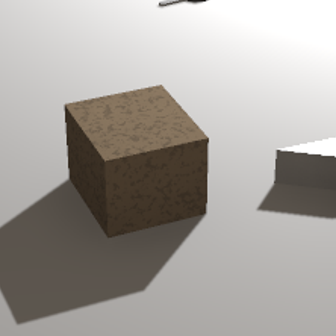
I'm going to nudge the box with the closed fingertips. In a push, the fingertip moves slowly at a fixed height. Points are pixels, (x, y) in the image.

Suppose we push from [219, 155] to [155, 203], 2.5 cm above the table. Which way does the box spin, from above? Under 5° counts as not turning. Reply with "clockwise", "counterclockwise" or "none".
clockwise

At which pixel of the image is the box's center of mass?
[135, 159]

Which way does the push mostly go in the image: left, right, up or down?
left
